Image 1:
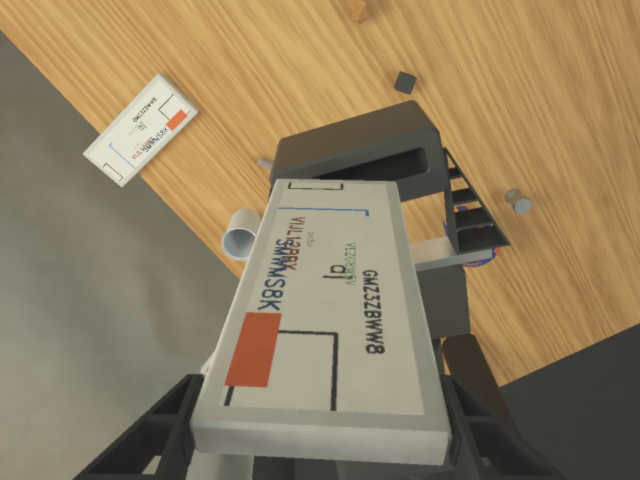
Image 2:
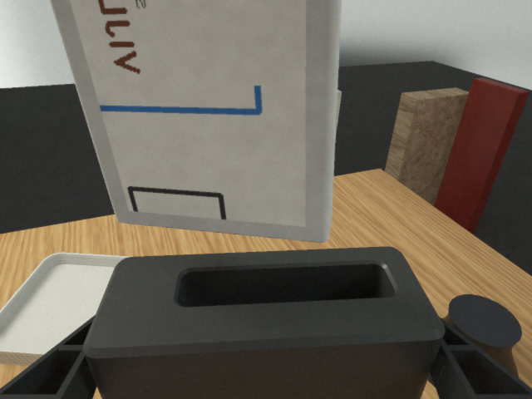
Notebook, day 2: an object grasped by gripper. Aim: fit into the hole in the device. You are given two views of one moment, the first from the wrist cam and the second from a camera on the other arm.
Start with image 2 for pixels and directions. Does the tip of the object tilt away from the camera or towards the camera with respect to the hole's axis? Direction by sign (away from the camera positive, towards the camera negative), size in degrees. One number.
0
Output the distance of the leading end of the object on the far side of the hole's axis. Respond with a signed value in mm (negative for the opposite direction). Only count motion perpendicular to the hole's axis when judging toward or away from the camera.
4.3
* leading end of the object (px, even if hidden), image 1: (335, 189)
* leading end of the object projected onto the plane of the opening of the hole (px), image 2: (225, 272)
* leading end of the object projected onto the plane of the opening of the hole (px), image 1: (334, 176)
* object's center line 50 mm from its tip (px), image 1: (332, 243)
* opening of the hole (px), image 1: (369, 175)
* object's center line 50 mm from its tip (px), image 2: (193, 12)
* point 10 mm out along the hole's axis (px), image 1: (371, 183)
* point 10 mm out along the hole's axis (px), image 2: (287, 254)
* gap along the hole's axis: 17.5 mm
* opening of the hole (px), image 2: (286, 281)
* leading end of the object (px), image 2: (221, 222)
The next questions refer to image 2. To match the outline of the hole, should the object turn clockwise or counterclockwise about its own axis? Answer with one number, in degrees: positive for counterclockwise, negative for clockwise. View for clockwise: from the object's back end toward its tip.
17
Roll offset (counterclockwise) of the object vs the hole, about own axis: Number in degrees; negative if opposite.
-17
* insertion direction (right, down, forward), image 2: [0.00, 0.85, 0.52]
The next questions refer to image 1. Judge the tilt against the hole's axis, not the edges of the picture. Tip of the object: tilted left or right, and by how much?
Right by 3°
